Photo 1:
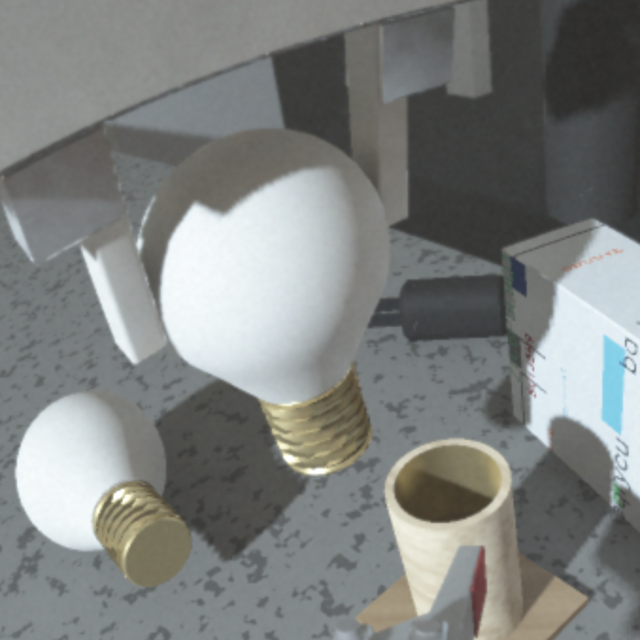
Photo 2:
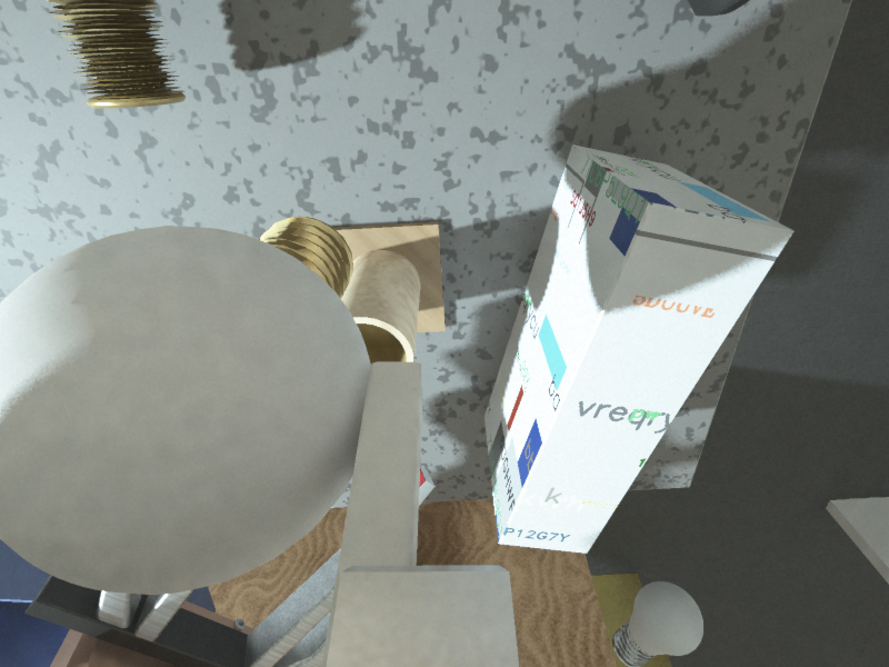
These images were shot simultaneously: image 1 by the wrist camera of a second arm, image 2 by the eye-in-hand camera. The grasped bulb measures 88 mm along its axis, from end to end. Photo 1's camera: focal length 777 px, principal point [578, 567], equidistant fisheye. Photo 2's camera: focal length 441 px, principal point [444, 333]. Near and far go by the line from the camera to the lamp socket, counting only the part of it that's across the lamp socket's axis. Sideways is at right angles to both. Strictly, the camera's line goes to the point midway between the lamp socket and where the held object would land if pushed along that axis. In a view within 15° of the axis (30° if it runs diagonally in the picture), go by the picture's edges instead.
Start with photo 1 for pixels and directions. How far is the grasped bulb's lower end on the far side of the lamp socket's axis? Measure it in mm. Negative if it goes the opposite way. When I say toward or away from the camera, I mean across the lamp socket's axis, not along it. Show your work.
Photo 1: leading end at [328, 443], lamp socket at [447, 482]
Photo 2: leading end at [309, 259], lamp socket at [364, 358]
Let g be the gap along the axis, d the offset away from photo 1's camera, and s the offset to the right in photo 1
s ≈ -27.5 mm
In photo 1 it looks 16.4 mm out along the axis: 0.71 g + 0.7 d + 0.07 s = 16.4
In photo 2 it looks -23.8 mm out along the axis: 0.61 g - 0.78 d + 0.16 s = -23.8
Solving: g = 0.7 mm, d = 25.4 mm
So: 25.4

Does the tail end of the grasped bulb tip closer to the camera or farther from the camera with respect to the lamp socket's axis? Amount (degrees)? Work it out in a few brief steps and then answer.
Leading end at [328, 443]
50 mm back along its center line: [274, 289]
If it were straight, that would be at [283, 284]
The difference has a component of 2.3 px closer to the camera
At about 2.02 px/mm, that's 2.3 / 2.02 = 1.1 mm
Its tail end leans asin(1.1 / 50) = 1° that way, so its leading end points farther from the camera
So: closer, 1°

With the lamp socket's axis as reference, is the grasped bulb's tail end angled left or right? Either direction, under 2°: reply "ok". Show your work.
Leading end at [328, 443]
50 mm back along its center line: [274, 289]
If it were straight, that would be at [283, 284]
The difference has a component of 10.0 px left
At about 4.34 px/mm, that's 10.0 / 4.34 = 2.3 mm
Its tail end leans asin(2.3 / 50) = 3° that way, so its leading end points right
So: left

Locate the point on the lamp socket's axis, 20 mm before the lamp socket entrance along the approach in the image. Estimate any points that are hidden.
[436, 421]

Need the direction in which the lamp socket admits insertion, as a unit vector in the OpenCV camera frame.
[0.00, 0.62, 0.78]

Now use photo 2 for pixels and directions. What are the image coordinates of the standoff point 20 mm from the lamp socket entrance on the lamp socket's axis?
[354, 399]

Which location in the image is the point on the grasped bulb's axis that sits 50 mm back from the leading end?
[228, 366]

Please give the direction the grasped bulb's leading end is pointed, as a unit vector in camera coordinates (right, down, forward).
[0.05, -0.54, 0.84]

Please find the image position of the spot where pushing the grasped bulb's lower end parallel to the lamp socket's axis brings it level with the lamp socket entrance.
[310, 258]

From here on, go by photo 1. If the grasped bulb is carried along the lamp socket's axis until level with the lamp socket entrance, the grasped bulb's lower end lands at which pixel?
[329, 445]

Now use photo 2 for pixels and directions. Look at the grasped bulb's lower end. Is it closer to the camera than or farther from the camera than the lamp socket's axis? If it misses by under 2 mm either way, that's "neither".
closer

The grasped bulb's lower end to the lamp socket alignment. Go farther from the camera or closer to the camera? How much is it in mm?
farther, 27.1 mm

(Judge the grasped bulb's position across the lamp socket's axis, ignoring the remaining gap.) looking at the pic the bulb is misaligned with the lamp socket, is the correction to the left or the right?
to the right
